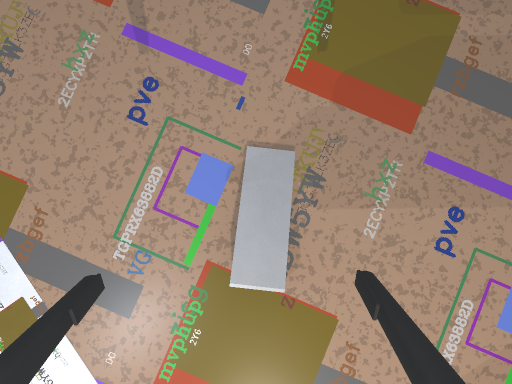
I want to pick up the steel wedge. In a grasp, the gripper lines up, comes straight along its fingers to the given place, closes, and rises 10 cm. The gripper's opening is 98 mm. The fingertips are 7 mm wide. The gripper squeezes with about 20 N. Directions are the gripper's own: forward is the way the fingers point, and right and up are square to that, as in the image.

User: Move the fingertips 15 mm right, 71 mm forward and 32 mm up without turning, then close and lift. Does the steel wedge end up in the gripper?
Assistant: No

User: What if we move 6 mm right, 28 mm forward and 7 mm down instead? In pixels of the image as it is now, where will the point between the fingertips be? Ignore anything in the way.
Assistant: (246, 250)

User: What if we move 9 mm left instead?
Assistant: (206, 279)

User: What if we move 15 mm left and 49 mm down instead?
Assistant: (203, 361)

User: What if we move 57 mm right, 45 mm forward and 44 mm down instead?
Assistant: (330, 283)

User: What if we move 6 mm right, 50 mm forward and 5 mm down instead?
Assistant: (247, 224)
